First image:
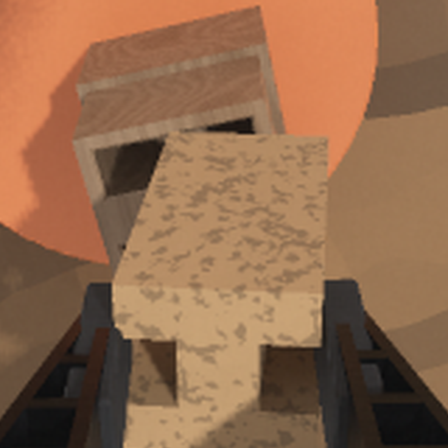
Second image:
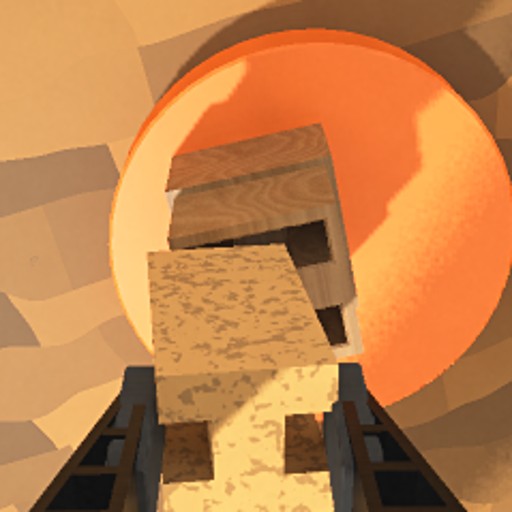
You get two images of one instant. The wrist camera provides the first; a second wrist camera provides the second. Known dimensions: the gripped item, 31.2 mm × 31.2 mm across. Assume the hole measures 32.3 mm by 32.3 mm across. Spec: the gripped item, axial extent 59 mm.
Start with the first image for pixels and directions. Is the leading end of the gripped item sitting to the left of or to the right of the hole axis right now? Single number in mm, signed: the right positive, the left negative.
+12.0

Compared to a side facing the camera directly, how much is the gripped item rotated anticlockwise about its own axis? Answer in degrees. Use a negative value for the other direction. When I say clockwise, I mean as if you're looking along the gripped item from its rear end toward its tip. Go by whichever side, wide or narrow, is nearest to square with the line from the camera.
+9

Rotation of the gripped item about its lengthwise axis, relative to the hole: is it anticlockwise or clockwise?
Clockwise

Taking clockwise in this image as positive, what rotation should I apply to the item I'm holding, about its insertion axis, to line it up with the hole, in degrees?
-12°

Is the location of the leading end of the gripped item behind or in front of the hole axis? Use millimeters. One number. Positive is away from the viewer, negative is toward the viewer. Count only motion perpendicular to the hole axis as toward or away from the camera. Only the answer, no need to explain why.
-1.6

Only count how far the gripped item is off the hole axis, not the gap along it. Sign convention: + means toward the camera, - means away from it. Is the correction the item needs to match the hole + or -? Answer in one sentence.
The correction is -.

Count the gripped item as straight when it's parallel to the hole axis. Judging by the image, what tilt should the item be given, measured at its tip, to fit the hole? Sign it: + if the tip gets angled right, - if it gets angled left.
-6°

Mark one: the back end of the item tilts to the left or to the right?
left
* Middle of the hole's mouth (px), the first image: (190, 207)
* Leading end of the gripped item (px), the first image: (248, 205)
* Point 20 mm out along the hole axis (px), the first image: (188, 252)
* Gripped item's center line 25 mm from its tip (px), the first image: (237, 266)
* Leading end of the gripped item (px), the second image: (217, 310)
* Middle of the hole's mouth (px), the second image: (268, 298)
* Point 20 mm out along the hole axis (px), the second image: (271, 337)
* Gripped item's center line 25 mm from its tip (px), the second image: (228, 359)
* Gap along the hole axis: 3.1 mm
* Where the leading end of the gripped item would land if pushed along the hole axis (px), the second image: (217, 305)
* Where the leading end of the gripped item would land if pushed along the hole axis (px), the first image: (248, 199)
